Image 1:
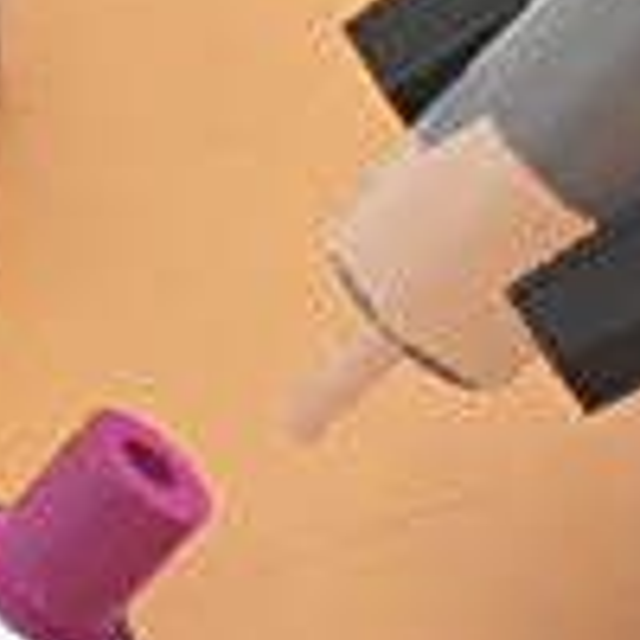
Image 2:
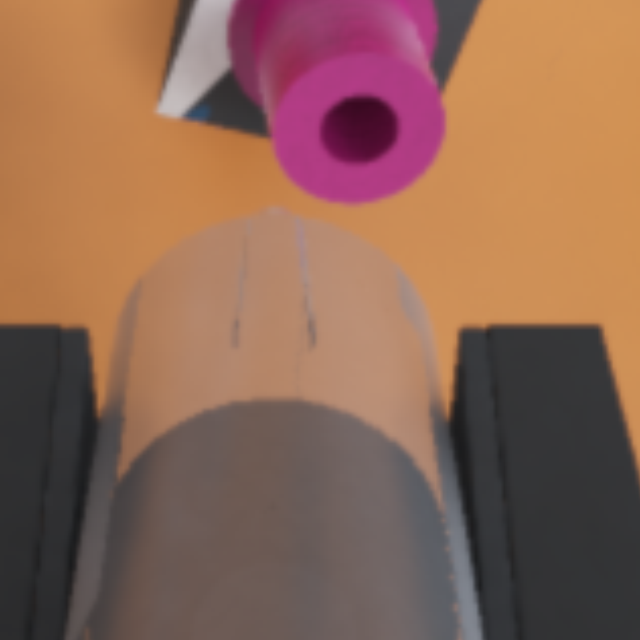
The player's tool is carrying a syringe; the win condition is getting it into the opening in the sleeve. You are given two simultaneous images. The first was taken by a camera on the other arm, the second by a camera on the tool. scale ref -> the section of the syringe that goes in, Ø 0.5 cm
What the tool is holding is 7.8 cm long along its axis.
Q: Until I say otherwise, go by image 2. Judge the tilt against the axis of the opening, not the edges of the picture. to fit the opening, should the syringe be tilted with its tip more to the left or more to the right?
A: left

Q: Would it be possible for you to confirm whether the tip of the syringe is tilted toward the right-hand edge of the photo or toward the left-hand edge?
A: It is tilted toward the right-hand edge.

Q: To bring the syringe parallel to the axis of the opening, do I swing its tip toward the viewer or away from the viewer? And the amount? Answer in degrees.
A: 9 deg toward

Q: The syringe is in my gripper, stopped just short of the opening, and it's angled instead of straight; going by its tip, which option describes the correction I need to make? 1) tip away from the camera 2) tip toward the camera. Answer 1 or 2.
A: 2

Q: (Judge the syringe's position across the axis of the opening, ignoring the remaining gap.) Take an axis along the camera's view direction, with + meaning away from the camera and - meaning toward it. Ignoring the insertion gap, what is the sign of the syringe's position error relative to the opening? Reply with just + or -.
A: -

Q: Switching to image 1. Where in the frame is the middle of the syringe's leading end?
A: (296, 423)

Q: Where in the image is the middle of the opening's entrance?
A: (151, 464)

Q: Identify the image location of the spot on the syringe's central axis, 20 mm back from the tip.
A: (457, 260)

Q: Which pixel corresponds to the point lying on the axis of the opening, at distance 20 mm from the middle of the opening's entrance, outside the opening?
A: (310, 290)

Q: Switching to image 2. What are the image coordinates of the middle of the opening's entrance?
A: (359, 130)

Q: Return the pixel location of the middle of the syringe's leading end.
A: (273, 234)

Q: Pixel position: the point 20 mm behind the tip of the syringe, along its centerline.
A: (273, 403)

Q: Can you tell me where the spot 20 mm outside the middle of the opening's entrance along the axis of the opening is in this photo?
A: (408, 300)

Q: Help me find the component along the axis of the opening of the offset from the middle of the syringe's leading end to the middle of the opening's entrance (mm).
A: 13

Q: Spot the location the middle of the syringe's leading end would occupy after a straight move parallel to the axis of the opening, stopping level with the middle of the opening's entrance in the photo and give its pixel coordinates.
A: (254, 132)

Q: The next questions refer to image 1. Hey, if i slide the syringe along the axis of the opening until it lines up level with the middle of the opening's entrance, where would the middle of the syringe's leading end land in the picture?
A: (195, 532)
